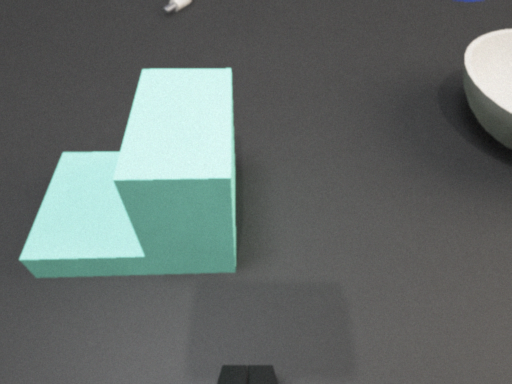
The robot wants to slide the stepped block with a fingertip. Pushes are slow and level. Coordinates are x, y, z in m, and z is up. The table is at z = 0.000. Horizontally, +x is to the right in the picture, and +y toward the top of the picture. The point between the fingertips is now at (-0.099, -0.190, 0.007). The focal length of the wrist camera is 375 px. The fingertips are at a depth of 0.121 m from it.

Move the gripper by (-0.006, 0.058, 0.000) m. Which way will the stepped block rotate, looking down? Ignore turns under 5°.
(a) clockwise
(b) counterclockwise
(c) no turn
b

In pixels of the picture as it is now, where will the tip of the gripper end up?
(236, 231)

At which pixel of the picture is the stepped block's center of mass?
(167, 183)

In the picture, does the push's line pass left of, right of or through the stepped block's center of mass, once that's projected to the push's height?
Right of it

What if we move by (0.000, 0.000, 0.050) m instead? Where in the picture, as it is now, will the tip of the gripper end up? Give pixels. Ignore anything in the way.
(247, 324)

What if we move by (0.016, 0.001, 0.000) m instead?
(297, 378)

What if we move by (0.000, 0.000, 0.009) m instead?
(247, 374)

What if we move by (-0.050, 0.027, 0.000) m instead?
(112, 301)

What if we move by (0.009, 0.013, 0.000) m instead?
(273, 341)
